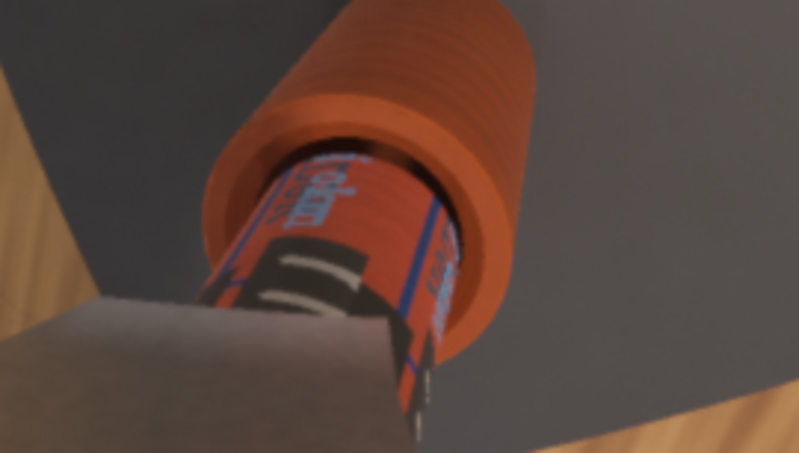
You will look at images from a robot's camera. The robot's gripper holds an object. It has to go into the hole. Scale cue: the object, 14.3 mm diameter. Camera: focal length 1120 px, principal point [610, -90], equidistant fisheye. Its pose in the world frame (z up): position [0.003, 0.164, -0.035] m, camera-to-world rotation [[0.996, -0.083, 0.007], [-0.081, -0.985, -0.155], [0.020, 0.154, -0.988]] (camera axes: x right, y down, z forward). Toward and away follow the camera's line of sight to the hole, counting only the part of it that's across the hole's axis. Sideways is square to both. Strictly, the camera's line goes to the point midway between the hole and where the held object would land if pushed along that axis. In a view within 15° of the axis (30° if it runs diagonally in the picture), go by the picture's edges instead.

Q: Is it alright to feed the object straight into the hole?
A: Yes. It's lined up and straight, so push it straight in.

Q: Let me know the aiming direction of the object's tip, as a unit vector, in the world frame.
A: [0.00, 0.00, -1.00]

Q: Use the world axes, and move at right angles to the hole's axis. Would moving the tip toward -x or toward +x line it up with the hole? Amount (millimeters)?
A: -x, 0.3 mm

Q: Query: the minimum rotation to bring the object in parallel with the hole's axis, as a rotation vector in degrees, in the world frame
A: [0, 0, 0]

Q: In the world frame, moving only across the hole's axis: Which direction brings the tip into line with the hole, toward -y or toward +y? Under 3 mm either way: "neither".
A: neither

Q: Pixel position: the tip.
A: [355, 247]

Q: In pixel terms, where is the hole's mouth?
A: [351, 246]

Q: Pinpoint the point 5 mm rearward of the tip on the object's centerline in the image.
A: [341, 281]

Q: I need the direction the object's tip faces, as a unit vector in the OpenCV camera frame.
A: [-0.02, -0.15, 0.99]

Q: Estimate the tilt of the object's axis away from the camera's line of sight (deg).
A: 29°

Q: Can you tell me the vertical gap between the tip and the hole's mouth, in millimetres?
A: 0.2 mm

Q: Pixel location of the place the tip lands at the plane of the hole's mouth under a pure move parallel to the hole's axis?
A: [356, 246]

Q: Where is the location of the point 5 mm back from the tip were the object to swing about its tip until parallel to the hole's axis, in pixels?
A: [341, 281]
